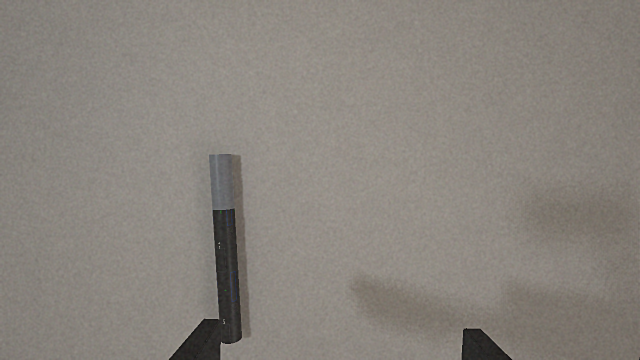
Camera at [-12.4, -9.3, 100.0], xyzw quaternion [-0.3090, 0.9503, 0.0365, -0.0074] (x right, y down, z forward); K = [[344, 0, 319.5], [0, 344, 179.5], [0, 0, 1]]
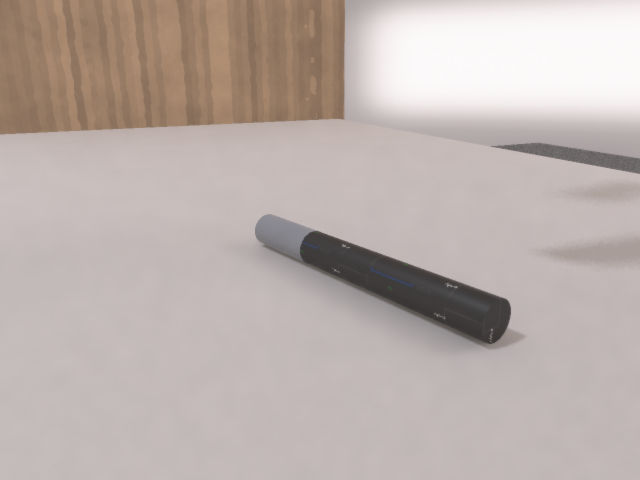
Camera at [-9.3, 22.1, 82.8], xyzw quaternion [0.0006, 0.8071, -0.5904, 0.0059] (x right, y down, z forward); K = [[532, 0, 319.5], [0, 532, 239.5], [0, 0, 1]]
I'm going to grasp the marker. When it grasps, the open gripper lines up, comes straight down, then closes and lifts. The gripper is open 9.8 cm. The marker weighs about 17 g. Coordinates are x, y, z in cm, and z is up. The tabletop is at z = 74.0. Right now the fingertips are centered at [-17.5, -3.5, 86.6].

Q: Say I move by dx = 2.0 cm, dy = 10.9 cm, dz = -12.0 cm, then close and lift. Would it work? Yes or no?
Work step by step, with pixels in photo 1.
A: Open fingertips: [165, 350] and [291, 355]
Their height above the table: 0.5 cm
Way in: clear.
Between the pads: nothing. They close 0.4 cm to the side of it.
Answer: No

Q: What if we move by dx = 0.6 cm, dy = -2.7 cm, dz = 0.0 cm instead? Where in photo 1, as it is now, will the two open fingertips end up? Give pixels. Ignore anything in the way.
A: [245, 279] and [490, 287]

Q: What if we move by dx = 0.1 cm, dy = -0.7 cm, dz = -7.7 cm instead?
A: [262, 264] and [418, 269]

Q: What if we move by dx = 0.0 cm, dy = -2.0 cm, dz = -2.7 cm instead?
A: [260, 277] and [464, 284]

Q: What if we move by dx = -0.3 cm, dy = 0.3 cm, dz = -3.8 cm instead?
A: [244, 307] and [432, 314]
